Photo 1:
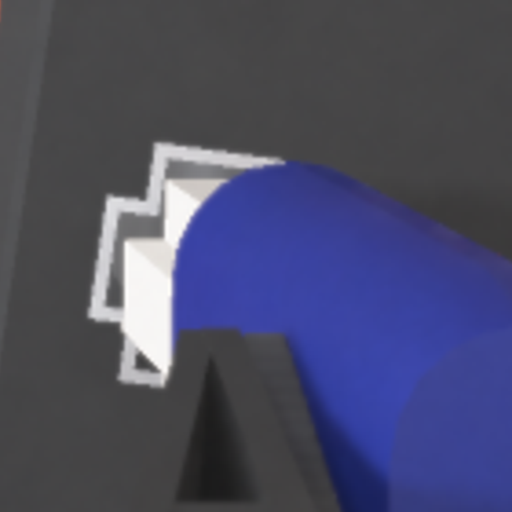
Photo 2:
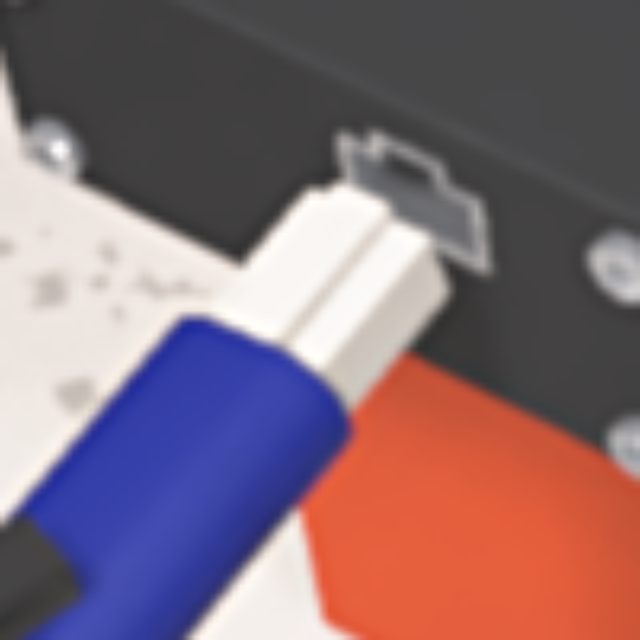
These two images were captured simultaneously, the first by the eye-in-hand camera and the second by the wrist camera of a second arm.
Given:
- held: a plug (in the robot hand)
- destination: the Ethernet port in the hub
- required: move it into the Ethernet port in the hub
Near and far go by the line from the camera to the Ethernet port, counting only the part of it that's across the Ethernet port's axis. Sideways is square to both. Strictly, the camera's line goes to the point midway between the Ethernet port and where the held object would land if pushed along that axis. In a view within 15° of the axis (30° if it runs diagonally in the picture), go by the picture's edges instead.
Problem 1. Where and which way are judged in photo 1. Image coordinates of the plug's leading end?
(223, 284)
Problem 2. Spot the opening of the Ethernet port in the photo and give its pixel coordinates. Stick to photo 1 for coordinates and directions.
(212, 272)
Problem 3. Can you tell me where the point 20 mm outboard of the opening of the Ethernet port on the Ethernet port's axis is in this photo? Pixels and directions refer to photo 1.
(273, 334)
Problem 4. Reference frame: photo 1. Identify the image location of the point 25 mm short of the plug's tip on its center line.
(332, 372)
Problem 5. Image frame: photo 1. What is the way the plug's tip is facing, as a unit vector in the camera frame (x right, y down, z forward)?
[-0.05, -0.14, 0.99]
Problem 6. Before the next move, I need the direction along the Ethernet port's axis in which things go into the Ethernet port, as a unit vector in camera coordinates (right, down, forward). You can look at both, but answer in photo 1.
[0.00, -0.14, 0.99]
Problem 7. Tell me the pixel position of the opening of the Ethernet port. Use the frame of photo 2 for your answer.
(414, 203)
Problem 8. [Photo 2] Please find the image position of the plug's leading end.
(381, 239)
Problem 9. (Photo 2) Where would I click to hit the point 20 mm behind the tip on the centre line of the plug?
(228, 422)
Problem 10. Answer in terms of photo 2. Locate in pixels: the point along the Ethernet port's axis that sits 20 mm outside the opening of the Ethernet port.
(261, 375)
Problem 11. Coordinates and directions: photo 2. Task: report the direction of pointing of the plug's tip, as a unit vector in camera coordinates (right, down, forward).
[0.55, -0.72, 0.43]
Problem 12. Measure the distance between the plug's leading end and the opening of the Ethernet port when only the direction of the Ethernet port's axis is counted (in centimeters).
0.4
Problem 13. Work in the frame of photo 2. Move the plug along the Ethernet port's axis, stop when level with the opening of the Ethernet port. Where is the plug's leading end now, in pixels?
(414, 202)
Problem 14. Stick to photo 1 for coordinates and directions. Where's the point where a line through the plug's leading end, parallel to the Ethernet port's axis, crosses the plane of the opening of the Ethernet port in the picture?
(211, 272)
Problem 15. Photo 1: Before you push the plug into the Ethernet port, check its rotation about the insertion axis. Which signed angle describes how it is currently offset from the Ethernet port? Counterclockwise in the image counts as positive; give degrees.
+8°
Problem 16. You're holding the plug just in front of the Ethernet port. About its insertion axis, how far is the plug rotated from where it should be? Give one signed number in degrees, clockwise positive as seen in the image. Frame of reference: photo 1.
-8°
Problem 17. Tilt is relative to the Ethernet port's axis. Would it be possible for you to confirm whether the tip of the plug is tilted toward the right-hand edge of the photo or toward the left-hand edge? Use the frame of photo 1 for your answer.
It is tilted toward the left-hand edge.
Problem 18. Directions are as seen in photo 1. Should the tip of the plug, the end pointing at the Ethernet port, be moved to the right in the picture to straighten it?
Yes
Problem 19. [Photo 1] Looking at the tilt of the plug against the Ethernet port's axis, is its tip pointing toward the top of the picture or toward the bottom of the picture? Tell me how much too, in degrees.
0 degrees
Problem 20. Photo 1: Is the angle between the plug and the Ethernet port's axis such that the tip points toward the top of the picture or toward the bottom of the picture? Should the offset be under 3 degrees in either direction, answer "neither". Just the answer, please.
neither
